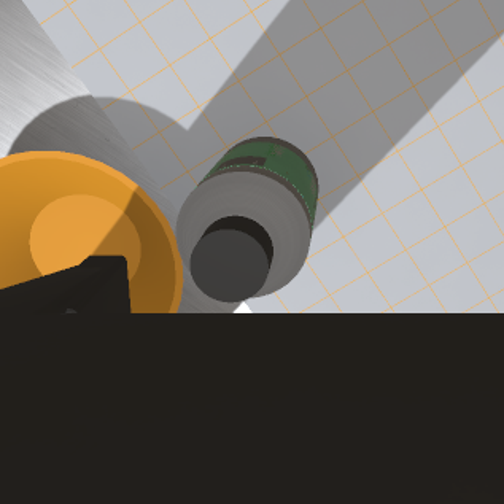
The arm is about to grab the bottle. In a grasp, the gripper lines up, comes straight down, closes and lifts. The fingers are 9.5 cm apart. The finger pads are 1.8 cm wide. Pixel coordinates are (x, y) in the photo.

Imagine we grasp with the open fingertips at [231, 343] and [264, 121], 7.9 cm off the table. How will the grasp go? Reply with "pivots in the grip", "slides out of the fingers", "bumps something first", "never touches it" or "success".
success
